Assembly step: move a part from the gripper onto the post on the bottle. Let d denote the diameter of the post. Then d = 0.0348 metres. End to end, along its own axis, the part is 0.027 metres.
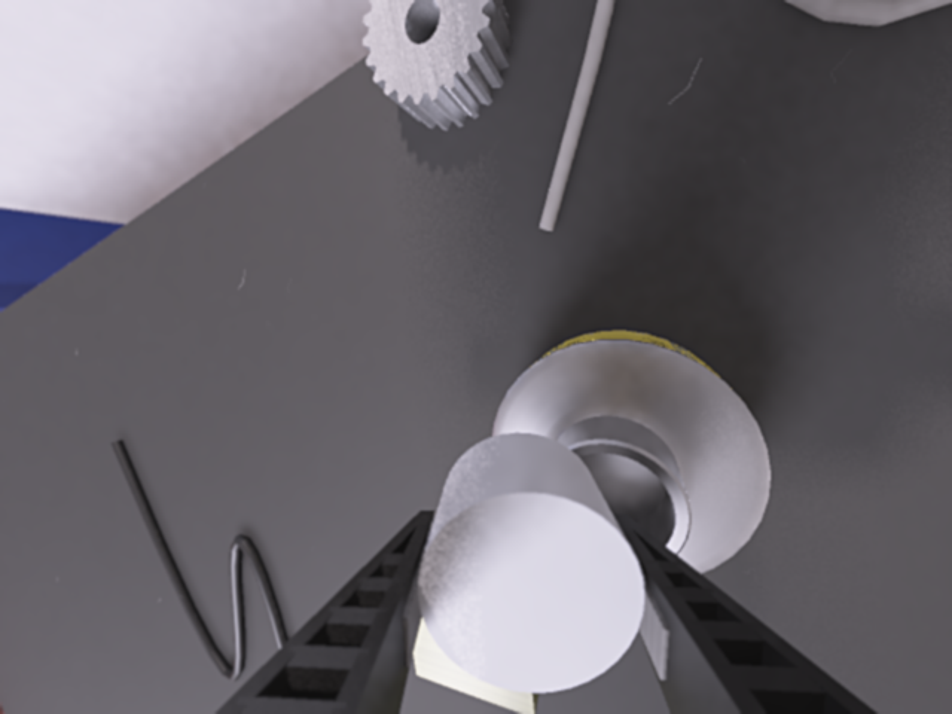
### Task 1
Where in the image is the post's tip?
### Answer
[608, 509]
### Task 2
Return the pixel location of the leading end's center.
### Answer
[519, 505]
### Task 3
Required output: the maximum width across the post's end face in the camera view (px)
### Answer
154
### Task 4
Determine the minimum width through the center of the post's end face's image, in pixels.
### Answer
122
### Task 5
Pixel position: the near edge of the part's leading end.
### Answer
[535, 433]
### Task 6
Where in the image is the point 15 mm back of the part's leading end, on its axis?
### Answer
[523, 547]
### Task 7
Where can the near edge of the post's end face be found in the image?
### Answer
[628, 447]
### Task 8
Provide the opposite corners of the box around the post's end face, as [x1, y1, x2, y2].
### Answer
[540, 443, 688, 572]
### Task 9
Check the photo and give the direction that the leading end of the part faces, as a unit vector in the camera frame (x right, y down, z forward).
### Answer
[0.07, -0.15, 0.99]
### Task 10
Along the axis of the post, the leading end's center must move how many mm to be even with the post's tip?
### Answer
6.2 mm
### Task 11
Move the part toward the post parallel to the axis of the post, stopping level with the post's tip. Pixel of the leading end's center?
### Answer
[525, 492]
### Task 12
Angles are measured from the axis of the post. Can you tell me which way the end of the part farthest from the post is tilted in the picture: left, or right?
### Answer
Right
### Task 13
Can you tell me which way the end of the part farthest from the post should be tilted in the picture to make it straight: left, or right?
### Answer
Left
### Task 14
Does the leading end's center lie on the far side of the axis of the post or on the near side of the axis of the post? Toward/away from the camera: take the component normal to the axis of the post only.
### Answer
far side
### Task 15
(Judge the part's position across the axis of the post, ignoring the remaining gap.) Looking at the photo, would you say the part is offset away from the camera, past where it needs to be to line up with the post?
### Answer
Yes
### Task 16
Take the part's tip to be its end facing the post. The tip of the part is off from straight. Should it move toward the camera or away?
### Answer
toward
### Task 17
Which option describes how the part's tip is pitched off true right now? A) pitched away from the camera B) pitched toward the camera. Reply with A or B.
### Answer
A
